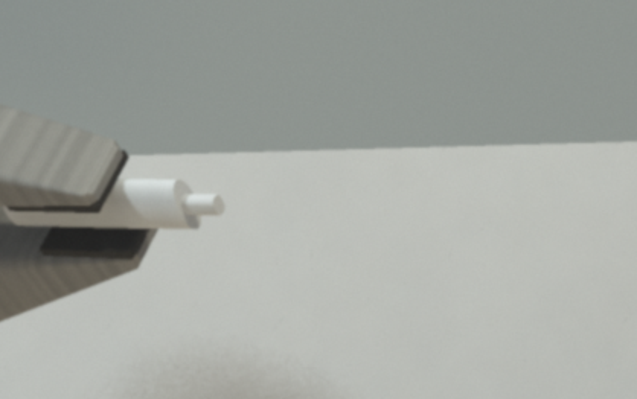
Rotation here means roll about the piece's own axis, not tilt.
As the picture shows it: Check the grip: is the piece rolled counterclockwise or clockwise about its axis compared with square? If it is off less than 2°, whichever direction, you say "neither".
clockwise
